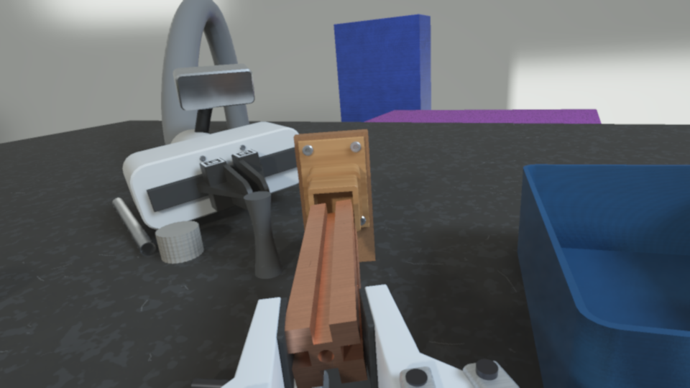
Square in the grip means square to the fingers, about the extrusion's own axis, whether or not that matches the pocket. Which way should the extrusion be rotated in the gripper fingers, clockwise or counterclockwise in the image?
Clockwise
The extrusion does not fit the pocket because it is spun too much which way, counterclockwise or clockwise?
counterclockwise
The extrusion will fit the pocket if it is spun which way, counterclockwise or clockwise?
clockwise
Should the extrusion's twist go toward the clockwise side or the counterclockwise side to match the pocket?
clockwise
